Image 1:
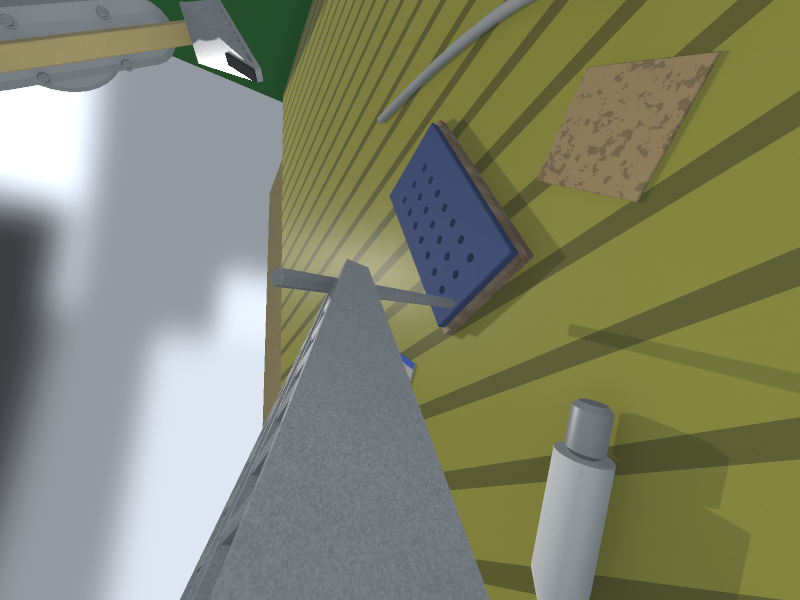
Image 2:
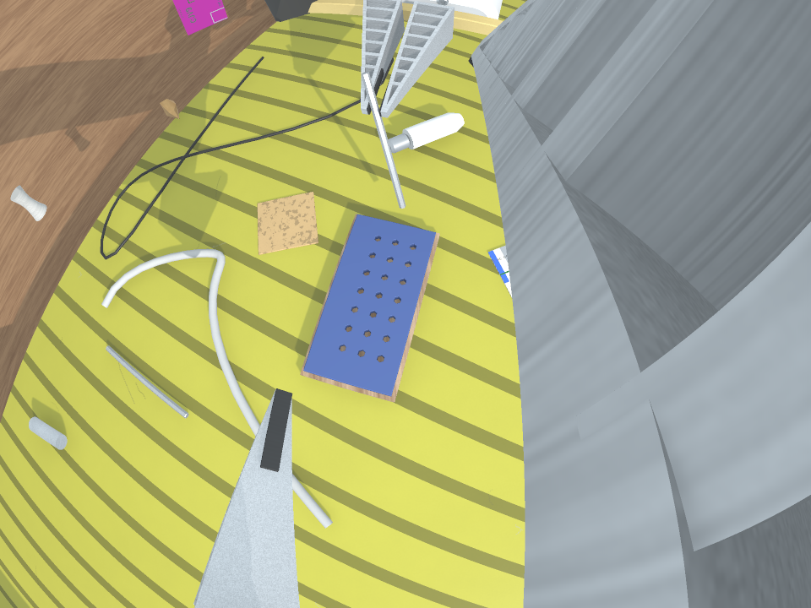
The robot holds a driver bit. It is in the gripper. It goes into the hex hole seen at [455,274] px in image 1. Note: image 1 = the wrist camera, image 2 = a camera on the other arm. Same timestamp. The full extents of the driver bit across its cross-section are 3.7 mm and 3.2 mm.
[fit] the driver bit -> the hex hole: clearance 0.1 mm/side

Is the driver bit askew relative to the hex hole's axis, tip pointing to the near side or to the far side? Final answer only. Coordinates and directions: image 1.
far side
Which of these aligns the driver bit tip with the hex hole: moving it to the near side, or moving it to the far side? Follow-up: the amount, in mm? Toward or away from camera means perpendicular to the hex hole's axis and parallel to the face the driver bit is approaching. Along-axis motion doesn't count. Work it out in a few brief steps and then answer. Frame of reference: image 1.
Image 1: tip at (451, 303), hex hole at (455, 274)
Image 2: tip at (402, 207), hex hole at (395, 242)
Let g be the gap along the axis, d the offset away from image 1's camera, and s the offset downward in image 1
s ≈ 11.4 mm
In image 1 it looks -1.0 mm out along the axis: 0.77 g + 0.64 d - 0.03 s = -1.0
In image 2 it looks 19.4 mm out along the axis: 0.46 g - 0.8 d + 0.39 s = 19.4
Solving: g = 9.9 mm, d = -13.0 mm
So: 13.0 mm to the far side
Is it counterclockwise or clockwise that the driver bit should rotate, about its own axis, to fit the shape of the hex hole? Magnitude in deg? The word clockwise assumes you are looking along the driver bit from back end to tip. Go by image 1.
Can't tell exactly from this view: somewhere between 22° clockwise and 16° counterclockwise. A closer look or another angle would help.
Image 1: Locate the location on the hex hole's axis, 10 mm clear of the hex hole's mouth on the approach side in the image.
(436, 270)
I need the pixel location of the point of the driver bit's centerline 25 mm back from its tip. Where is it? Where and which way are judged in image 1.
(418, 298)
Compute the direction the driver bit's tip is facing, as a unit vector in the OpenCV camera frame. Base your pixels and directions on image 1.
[0.53, 0.07, 0.84]
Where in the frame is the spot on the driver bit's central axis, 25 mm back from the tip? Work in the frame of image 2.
(392, 168)
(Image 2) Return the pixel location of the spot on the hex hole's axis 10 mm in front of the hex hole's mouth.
(395, 233)
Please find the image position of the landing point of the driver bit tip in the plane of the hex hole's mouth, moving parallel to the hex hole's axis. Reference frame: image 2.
(402, 216)
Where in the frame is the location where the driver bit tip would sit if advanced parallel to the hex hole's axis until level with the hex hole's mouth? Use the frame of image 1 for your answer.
(471, 306)
